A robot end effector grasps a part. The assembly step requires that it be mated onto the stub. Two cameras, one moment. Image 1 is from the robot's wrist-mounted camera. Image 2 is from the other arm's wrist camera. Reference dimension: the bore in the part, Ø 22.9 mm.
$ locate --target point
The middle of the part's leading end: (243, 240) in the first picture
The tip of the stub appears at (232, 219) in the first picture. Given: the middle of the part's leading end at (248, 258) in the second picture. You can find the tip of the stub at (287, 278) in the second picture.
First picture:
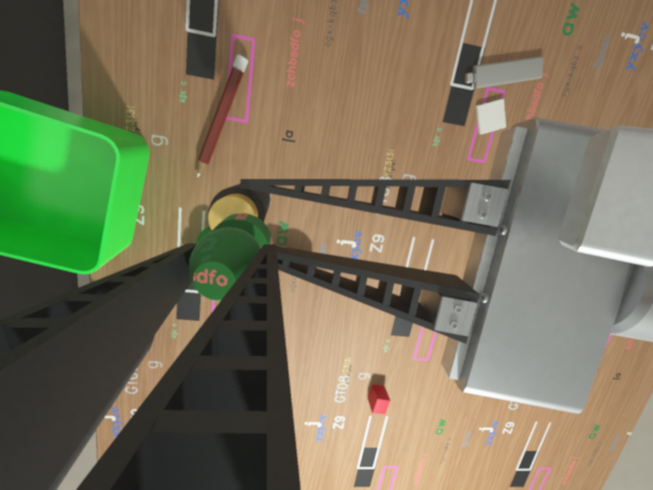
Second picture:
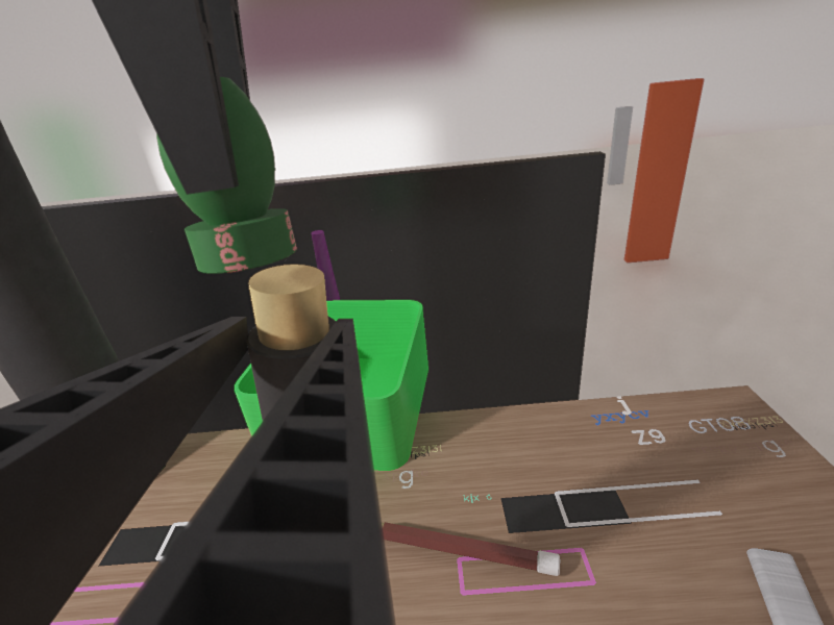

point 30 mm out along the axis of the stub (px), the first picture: (221, 230)
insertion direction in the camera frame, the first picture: [-0.12, -0.21, 0.97]
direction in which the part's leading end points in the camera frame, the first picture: [0.01, -0.33, 0.94]
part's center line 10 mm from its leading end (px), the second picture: (238, 221)
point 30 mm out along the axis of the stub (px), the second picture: (272, 172)
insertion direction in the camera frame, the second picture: [-0.01, 0.88, 0.47]
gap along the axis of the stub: 9 mm
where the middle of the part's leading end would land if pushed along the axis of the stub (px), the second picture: (254, 288)
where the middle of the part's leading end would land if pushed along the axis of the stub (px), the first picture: (245, 236)
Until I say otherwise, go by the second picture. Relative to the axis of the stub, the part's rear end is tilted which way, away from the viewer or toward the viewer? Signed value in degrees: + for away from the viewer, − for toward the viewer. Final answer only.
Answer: 9
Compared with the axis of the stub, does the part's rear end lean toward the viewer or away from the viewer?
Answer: away
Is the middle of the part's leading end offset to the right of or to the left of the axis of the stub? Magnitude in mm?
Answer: 9 mm left
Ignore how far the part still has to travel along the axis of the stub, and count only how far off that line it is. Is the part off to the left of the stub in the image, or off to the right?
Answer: It's off to the left.
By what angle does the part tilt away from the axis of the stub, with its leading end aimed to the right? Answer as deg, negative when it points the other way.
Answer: 6
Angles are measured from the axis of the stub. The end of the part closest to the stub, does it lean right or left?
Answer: It leans right.
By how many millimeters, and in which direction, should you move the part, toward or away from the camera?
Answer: 4 mm away from the camera
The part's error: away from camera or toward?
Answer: Toward the camera.
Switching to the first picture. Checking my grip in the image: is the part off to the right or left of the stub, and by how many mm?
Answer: Right, 6 mm
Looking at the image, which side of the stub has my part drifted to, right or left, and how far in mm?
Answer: Right, 6 mm
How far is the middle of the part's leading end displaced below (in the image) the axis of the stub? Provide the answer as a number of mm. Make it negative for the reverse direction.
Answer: 8
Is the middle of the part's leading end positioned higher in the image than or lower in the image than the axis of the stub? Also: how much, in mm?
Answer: 8 mm lower
